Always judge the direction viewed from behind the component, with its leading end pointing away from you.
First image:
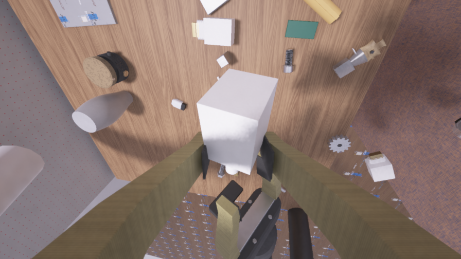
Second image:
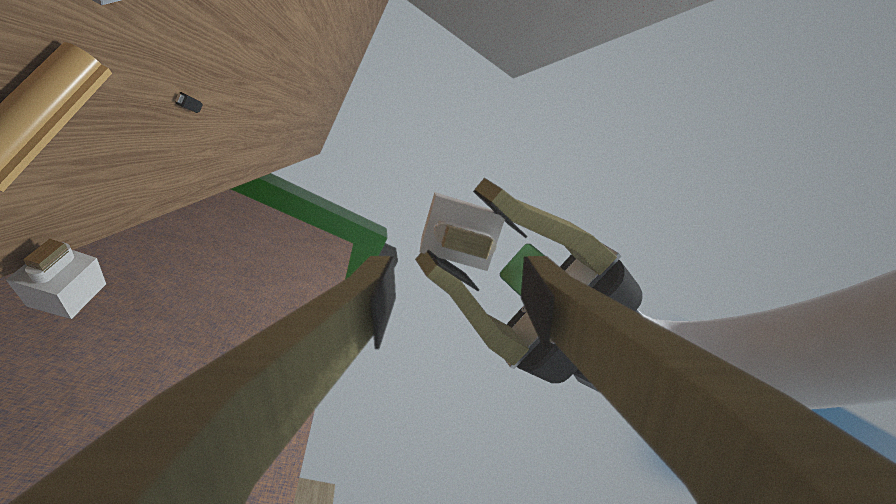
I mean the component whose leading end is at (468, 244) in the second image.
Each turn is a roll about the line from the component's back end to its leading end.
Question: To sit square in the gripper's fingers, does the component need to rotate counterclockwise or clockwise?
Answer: counterclockwise
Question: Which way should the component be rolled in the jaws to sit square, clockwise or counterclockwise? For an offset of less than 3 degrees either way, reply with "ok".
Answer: counterclockwise
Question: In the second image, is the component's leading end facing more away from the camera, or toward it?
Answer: toward
